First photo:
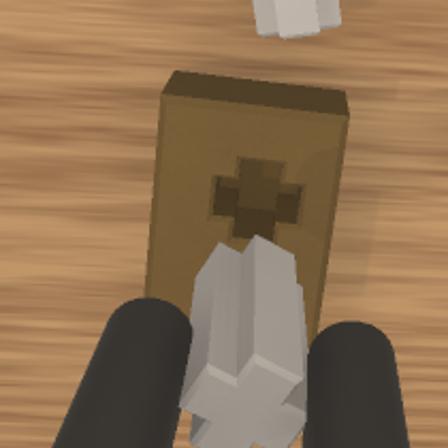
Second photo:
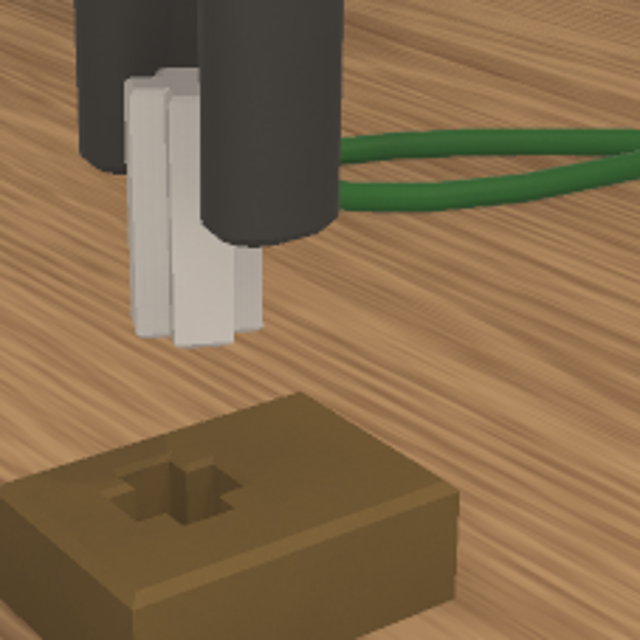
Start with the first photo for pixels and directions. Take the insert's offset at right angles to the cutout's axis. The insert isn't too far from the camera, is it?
Yes, it is.
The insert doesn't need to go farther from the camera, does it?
No, it doesn't.
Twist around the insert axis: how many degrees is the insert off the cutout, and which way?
26°, clockwise
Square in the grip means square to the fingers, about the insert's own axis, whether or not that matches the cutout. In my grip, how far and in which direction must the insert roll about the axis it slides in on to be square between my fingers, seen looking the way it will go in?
26° counterclockwise
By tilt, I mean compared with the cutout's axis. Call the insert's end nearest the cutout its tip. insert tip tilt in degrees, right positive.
-3
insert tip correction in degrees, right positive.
3
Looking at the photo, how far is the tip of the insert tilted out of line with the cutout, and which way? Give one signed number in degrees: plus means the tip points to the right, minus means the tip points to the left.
-3°
